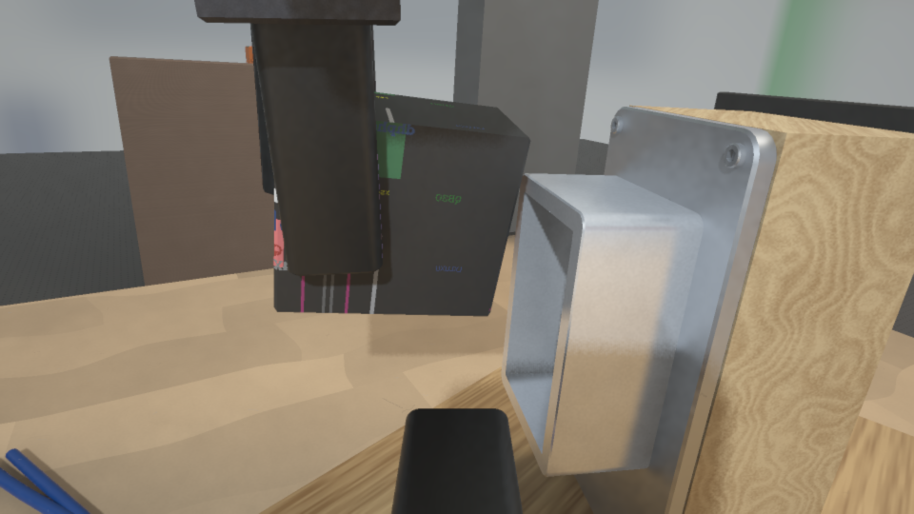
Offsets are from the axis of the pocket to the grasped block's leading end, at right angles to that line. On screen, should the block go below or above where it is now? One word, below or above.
below
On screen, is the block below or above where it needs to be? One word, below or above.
above
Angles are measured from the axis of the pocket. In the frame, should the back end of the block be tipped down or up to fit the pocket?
down
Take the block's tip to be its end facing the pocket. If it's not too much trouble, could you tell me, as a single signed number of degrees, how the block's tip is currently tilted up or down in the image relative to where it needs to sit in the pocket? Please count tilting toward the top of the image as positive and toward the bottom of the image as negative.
-3°
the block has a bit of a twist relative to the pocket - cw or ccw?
cw
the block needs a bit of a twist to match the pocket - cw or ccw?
ccw
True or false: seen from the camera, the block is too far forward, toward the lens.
False
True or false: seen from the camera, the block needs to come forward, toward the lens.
True
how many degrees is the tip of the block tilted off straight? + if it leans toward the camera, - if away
-4°
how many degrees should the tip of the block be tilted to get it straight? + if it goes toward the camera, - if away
+4°
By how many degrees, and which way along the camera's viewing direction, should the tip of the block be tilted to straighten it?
4° toward the camera
